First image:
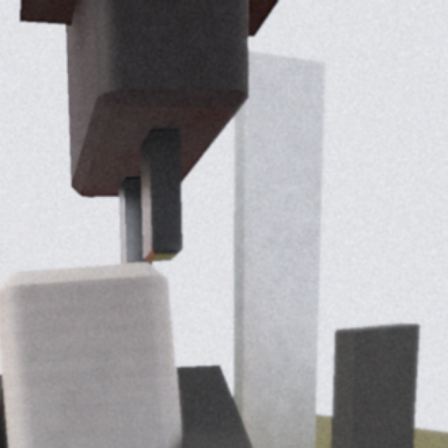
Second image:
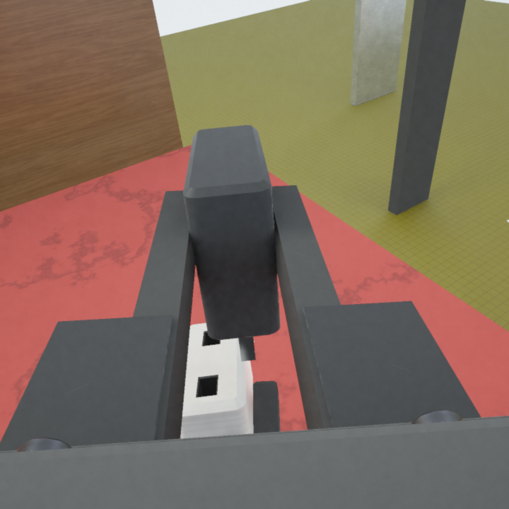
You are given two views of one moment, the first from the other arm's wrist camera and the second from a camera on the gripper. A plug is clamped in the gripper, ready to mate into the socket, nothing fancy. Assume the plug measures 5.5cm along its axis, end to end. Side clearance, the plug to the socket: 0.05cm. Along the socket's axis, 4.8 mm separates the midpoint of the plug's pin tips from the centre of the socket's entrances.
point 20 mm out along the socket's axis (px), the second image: [197, 302]
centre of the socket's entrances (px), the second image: [209, 359]

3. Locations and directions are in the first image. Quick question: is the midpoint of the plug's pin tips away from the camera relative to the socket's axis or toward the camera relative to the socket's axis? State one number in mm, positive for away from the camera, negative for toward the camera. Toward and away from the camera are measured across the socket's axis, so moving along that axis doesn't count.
8

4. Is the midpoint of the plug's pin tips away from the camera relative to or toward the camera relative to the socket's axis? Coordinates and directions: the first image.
away

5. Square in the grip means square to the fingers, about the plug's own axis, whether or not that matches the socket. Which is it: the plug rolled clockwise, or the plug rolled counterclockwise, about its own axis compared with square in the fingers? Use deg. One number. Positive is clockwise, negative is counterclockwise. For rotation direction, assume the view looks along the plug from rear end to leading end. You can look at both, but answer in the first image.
0
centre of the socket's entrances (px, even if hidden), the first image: [71, 301]
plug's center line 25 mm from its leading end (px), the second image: [238, 258]

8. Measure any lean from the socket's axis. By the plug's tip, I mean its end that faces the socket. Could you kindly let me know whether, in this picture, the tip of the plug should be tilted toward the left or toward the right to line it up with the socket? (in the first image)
The tip should be tilted toward the right.

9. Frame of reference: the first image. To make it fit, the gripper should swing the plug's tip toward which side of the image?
Right
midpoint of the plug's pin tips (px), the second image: [246, 328]

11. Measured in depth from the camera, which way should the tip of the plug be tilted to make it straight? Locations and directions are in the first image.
Toward the camera

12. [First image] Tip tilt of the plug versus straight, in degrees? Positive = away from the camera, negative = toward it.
+5°
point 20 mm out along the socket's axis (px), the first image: [58, 151]
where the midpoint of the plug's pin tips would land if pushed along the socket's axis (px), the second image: [248, 341]
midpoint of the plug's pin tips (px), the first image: [148, 271]
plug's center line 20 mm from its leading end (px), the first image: [145, 125]
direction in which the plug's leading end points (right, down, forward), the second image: [0.08, 0.85, 0.52]
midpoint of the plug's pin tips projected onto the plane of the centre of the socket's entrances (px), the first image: [151, 305]

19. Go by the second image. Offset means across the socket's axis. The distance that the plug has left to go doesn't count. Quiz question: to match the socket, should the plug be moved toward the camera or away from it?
Toward it
